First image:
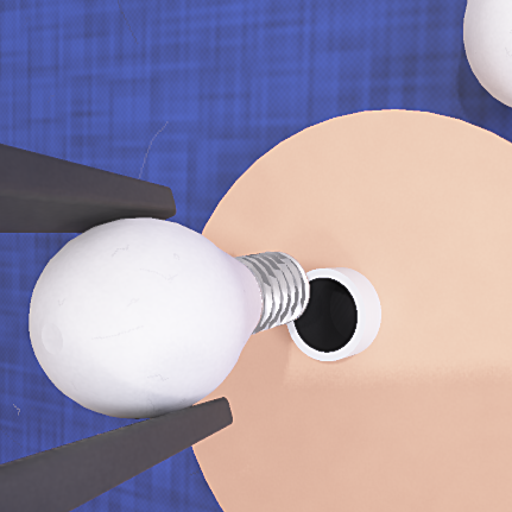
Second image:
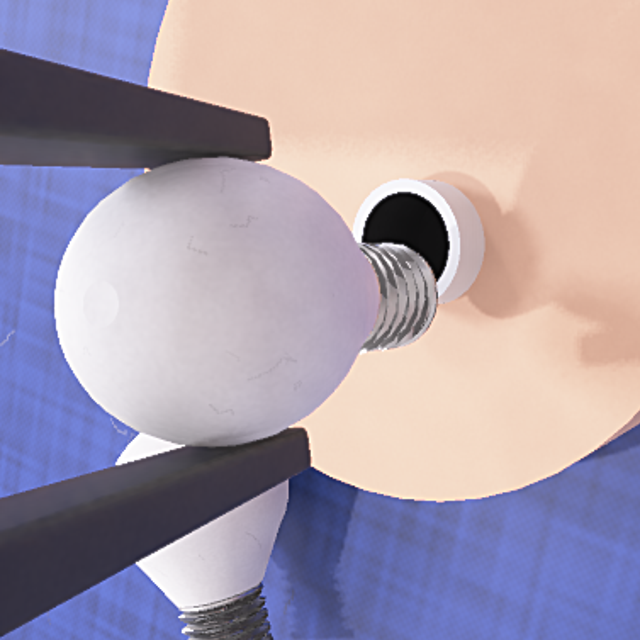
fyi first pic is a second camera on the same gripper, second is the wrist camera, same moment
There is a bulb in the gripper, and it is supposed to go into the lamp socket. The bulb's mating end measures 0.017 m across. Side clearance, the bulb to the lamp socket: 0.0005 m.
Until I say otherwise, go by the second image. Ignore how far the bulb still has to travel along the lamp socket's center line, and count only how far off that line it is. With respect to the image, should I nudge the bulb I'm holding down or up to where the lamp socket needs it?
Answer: up

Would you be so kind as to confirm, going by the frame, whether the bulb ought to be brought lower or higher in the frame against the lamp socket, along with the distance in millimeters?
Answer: Higher, 8.4 mm

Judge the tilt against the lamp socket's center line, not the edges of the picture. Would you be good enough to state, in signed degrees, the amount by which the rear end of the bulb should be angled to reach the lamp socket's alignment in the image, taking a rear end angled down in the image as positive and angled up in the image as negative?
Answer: +4°

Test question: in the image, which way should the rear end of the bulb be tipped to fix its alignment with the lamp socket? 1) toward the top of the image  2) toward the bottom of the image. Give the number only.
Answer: 2

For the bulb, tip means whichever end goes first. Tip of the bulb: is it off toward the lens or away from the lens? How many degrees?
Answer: Away from the lens, 4°

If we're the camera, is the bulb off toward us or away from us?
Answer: toward us

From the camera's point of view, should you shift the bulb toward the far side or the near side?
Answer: The far side

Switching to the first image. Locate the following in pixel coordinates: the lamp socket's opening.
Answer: [324, 315]

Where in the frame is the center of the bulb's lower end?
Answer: [281, 287]

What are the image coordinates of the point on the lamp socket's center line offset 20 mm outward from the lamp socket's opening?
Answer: [273, 324]

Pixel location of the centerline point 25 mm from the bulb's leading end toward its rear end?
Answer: [199, 305]

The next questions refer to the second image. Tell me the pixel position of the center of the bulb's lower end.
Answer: [394, 296]

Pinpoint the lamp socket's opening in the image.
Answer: [404, 244]

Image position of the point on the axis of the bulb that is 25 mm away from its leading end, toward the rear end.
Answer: [291, 299]

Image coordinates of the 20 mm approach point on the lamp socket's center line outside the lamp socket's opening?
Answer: [325, 249]

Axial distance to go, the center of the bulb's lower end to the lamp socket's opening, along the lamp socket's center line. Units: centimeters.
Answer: 0.90 cm

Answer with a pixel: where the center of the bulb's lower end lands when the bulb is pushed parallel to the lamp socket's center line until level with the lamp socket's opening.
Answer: [426, 291]

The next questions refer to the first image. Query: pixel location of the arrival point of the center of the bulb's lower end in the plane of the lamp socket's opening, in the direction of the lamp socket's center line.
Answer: [303, 284]
